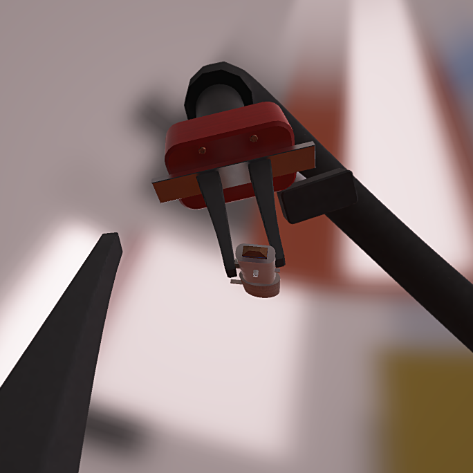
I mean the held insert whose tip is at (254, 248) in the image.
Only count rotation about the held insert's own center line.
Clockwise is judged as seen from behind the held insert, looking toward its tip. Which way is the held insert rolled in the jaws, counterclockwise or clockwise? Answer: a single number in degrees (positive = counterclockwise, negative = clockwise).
18
